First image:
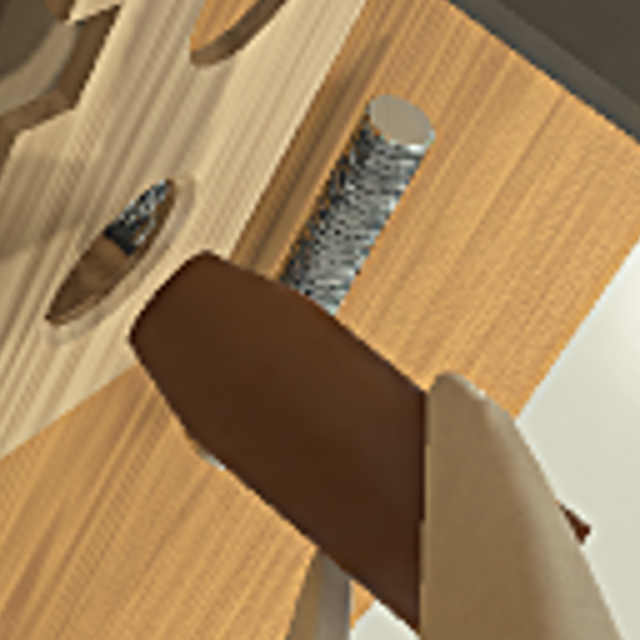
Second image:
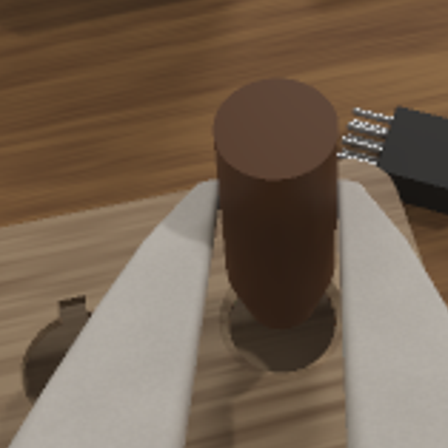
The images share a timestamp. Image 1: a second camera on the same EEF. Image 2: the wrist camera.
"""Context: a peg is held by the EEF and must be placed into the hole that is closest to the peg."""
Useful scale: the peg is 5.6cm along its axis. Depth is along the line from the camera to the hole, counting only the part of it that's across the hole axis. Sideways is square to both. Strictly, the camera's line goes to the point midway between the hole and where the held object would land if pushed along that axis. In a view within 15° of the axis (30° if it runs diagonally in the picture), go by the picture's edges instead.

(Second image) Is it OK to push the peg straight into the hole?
Yes. It's lined up and straight, so guide it straight in.
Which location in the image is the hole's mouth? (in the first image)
[121, 260]
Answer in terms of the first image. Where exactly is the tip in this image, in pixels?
[170, 298]
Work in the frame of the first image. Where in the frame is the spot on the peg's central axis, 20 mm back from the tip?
[295, 403]
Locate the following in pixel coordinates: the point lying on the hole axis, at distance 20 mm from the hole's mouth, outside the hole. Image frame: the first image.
[244, 363]
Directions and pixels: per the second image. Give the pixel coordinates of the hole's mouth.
[282, 316]
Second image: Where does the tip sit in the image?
[281, 295]
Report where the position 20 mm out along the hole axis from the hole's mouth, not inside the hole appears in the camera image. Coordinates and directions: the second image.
[280, 265]
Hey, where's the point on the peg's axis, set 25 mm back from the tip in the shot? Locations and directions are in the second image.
[279, 227]
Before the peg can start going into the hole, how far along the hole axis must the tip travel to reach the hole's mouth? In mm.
7.7 mm
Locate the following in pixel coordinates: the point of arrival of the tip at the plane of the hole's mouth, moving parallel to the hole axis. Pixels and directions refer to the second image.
[282, 314]
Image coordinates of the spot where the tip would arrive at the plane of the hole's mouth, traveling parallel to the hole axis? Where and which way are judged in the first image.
[123, 259]
